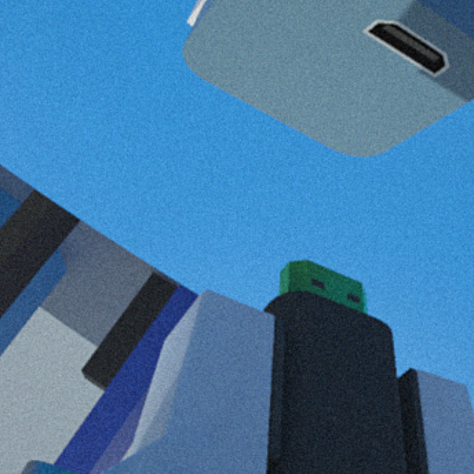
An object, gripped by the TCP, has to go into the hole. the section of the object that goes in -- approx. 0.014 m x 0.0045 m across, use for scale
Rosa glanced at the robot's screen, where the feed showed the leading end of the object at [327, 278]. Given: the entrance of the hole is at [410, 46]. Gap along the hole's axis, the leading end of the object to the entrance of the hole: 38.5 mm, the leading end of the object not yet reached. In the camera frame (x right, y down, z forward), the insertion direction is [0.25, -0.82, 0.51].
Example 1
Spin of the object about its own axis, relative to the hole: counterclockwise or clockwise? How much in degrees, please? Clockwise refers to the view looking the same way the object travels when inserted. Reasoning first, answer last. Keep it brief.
Across its tip, its midline runs from [287, 261] to [364, 294]
Matched to the hole, that would run from [288, 261] to [363, 295]
So it's rolled about 2° counterclockwise
Answer: Counterclockwise, 2°
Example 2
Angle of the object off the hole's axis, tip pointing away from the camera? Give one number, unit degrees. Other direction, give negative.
+23
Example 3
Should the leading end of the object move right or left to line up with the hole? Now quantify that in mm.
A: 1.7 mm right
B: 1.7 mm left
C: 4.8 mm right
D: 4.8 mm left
C
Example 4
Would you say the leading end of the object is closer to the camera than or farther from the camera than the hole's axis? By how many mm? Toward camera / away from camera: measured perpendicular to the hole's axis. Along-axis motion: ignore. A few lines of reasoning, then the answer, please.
Tip at [327, 278], hole at [410, 46]
Gap along the axis ≈ 38.5 mm
Pushed straight in, it lands at [374, 83]
Its miss has a component of 43.7 px farther from the camera
Scale that way ≈ 3.64 px/mm
Offset = 43.7 / 3.64 = 12.0 mm
Answer: Farther, 12.0 mm
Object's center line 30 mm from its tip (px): [330, 454]
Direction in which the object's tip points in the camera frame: [0.02, -0.58, 0.81]
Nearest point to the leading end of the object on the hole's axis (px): [366, 256]
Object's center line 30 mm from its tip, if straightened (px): [276, 470]
